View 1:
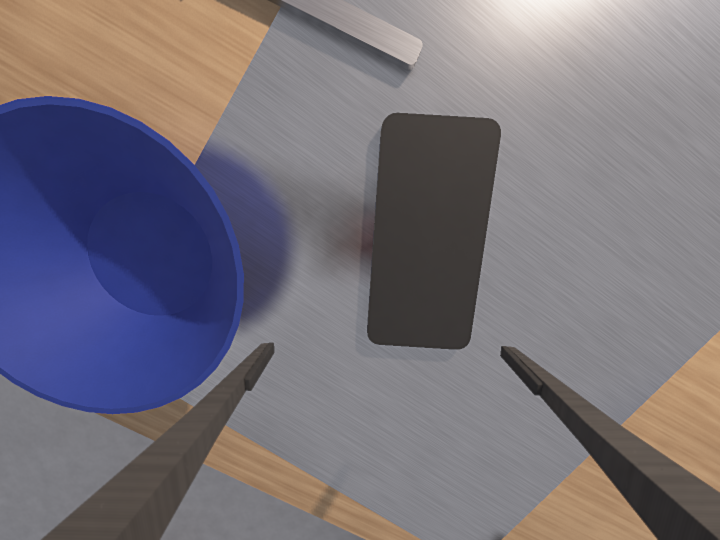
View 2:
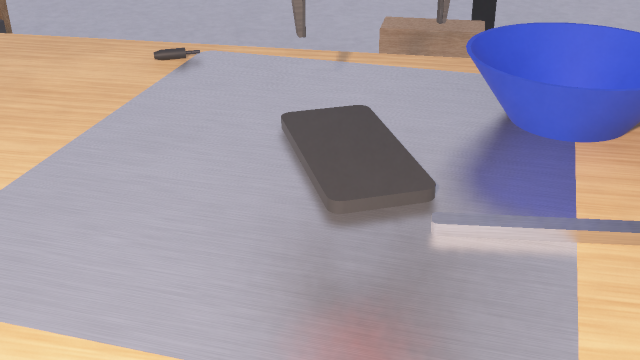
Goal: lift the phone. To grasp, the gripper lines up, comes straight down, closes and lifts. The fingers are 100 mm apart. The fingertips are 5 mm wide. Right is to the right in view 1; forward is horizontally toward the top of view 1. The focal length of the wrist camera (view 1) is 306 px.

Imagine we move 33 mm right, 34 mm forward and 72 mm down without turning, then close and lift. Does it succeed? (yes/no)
yes
